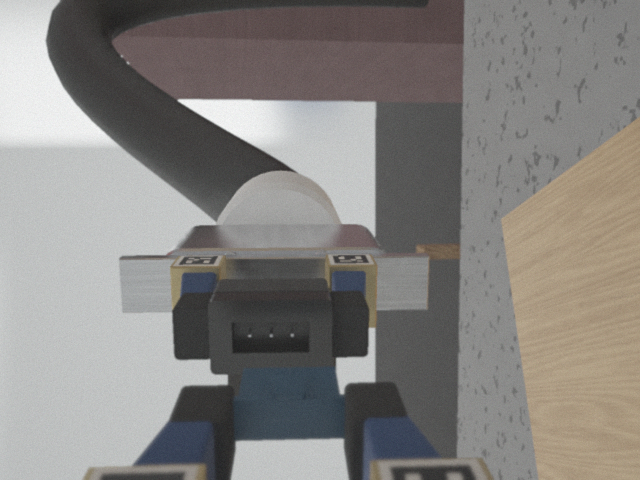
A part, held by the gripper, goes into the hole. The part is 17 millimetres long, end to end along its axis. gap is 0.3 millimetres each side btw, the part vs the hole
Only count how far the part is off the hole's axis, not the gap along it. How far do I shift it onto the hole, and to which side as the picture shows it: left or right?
5.4 mm to the left
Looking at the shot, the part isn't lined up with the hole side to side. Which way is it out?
Right
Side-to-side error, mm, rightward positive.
5.4 mm
